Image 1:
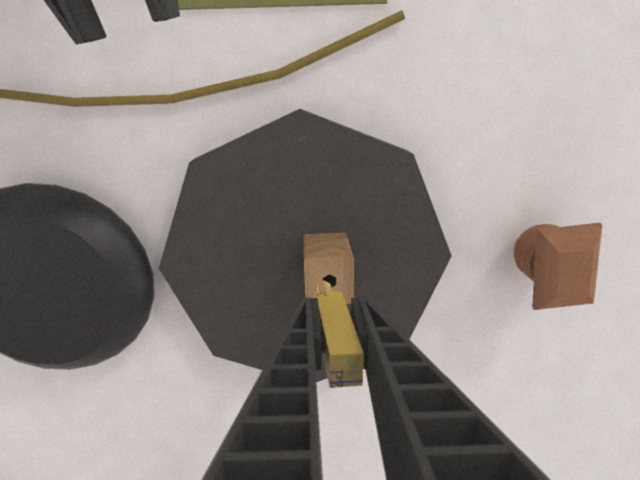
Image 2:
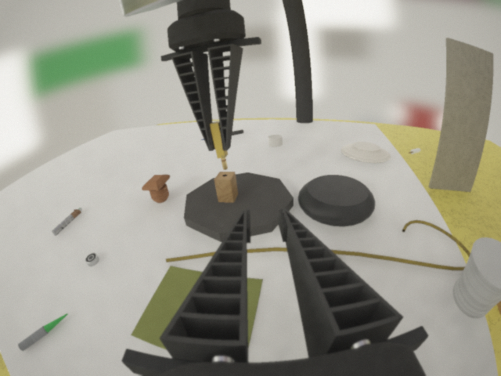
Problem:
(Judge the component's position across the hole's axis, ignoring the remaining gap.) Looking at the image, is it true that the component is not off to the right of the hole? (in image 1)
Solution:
Yes
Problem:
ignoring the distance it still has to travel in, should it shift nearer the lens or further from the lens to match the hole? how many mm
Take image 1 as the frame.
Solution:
further from the lens, 2.2 mm
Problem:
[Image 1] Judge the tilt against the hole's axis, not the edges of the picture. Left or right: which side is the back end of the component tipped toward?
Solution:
Right
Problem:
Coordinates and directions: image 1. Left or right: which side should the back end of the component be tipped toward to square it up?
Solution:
Left
